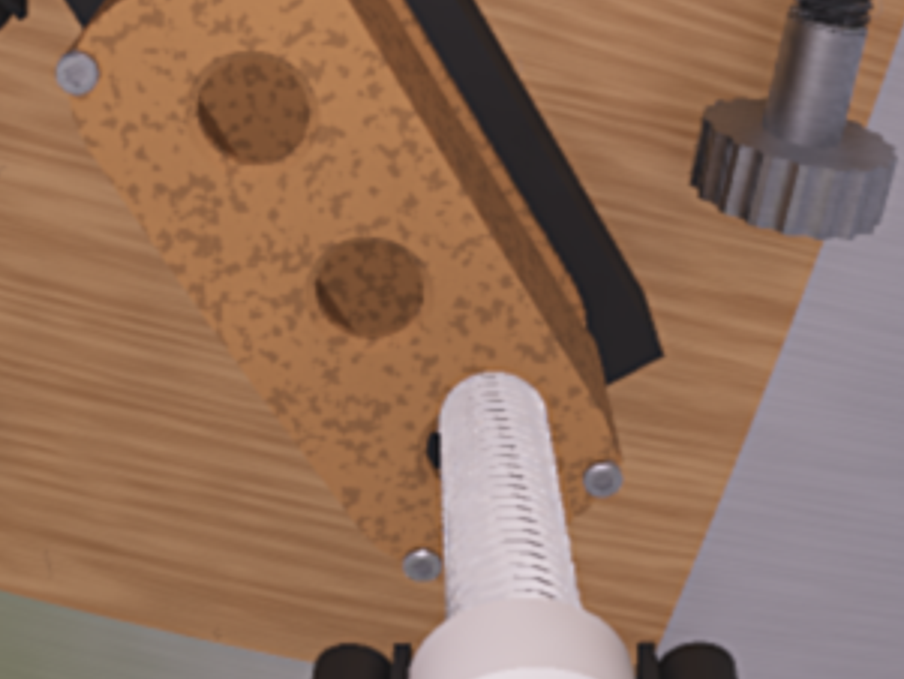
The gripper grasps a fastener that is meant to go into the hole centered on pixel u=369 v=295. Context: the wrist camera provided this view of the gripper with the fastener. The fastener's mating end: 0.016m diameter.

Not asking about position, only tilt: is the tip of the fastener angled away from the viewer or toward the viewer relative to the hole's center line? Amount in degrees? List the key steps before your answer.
If it were straight, the fastener would be seen about 32° from end-on
It's seen about 29° from end-on
Its rear end leans 32 - 29 = 3° toward the viewer, so its tip points away from the viewer
=> 3° away
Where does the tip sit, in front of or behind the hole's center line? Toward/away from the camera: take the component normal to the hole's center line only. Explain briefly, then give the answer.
Tip at (492, 417), hole at (369, 295)
Gap along the axis ≈ 12.3 mm
Pushed straight in, it lands at (489, 376)
Its miss has a component of 82.3 px away from the viewer
Scale that way ≈ 5.76 px/mm
Offset = 82.3 / 5.76 = 14.3 mm
=> Behind
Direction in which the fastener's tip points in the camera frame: [-0.07, -0.26, 0.96]
